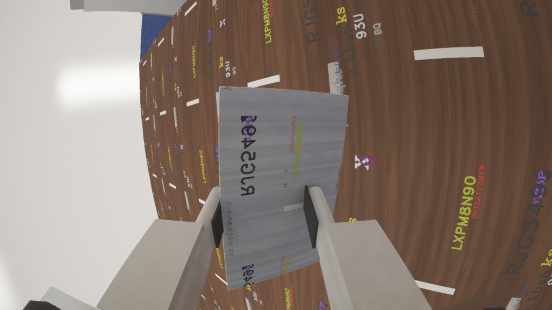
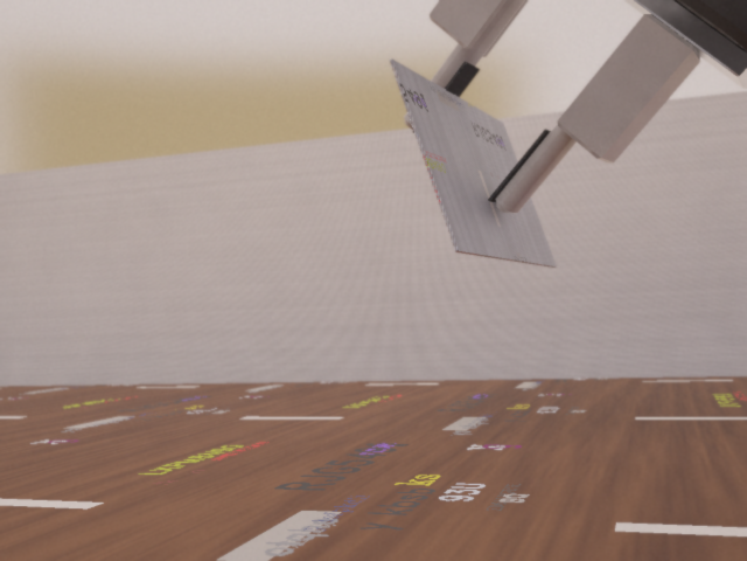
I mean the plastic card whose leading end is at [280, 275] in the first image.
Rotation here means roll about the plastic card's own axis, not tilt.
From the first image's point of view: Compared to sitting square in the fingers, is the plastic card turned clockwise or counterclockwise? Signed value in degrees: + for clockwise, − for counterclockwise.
-26.7
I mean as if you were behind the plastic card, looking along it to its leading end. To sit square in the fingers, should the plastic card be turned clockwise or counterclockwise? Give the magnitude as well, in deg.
Clockwise, 26.7 degrees
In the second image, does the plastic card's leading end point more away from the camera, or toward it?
Toward
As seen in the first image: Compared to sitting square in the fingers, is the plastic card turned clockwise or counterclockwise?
Counterclockwise
